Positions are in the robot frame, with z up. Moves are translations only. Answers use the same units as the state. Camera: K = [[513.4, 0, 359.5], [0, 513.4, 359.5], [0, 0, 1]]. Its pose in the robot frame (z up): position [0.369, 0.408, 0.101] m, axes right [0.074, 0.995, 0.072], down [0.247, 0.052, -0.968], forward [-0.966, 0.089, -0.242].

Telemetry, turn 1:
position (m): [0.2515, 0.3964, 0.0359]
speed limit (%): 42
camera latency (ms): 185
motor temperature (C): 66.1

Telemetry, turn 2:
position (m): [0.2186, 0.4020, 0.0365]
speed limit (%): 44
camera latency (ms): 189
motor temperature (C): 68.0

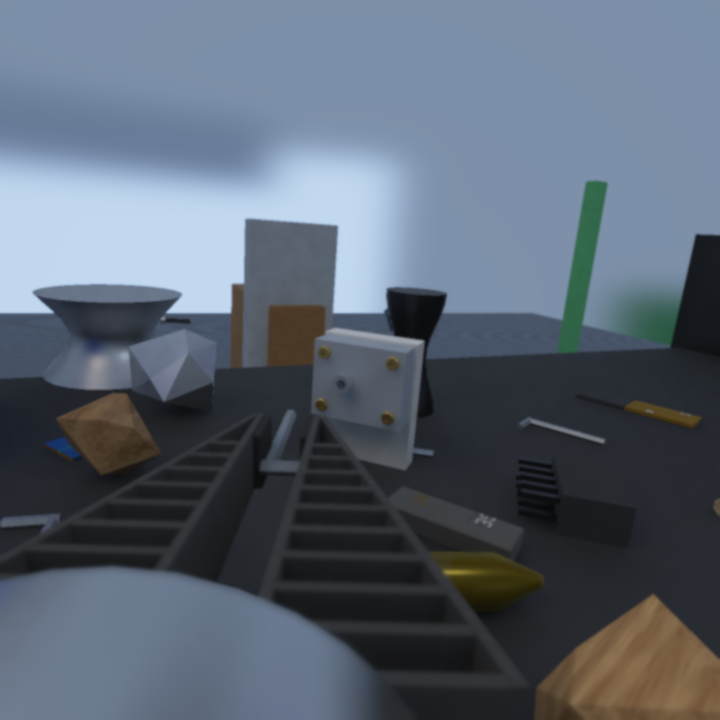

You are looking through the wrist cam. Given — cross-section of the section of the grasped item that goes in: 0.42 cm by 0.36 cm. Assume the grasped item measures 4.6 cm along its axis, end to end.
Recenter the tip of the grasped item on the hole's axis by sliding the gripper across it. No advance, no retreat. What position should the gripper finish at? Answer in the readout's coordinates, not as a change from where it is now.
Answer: [0.2189, 0.4026, 0.0368]
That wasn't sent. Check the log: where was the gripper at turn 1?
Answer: [0.2515, 0.3964, 0.0359]
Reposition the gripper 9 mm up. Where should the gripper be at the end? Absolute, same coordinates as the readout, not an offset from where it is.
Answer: [0.2186, 0.4020, 0.0455]
